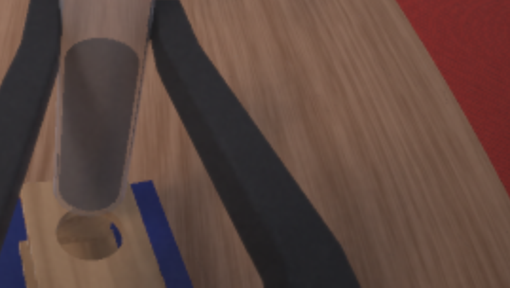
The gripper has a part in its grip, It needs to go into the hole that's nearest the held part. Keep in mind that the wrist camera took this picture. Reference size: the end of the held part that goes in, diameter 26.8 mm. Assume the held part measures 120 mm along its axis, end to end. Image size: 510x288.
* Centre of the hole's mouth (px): [90, 232]
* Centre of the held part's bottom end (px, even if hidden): [89, 189]
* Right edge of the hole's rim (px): [124, 236]
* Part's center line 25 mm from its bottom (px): [93, 148]
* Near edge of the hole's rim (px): [85, 260]
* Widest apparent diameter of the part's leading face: 65 px
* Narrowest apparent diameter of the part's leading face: 49 px
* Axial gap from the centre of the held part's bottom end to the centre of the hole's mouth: 28.1 mm
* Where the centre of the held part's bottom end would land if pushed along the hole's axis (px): [83, 226]

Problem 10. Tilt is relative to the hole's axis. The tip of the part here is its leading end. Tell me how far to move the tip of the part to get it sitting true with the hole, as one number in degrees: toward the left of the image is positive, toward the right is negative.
2°

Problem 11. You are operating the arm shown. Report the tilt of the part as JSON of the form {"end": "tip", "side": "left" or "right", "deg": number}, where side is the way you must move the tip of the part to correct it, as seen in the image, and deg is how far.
{"end": "tip", "side": "left", "deg": 2}

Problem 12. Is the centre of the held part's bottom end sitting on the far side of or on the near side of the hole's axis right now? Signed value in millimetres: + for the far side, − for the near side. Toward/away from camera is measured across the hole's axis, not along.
2.5

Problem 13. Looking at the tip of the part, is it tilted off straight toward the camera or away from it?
Toward

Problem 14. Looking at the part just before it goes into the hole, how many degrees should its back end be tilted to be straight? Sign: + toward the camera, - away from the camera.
+2°

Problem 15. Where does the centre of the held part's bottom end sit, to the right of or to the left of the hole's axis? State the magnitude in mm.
3.1 mm left

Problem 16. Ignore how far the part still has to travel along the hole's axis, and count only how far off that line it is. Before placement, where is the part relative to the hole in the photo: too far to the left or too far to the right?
It's too far to the left.
